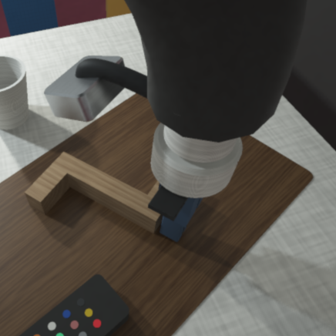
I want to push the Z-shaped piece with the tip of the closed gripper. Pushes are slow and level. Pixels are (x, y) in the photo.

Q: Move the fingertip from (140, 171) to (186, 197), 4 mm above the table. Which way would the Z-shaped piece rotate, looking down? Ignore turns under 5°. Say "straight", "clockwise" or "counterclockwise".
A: clockwise
